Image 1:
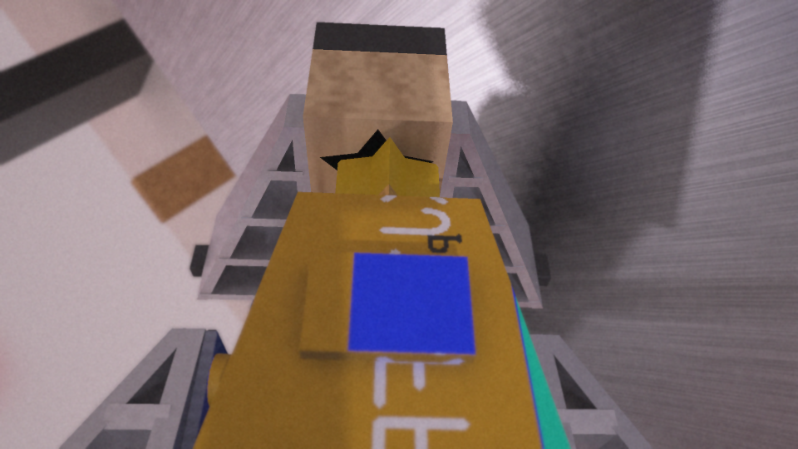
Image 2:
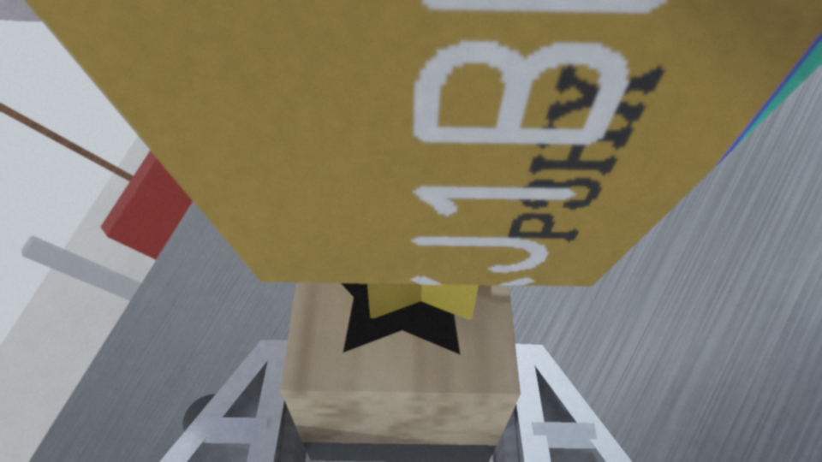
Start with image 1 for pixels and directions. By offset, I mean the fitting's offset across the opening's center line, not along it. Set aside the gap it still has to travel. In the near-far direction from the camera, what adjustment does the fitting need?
Move it farther from the camera.

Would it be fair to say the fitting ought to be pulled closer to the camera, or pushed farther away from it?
pushed

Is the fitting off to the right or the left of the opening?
It's off to the right.
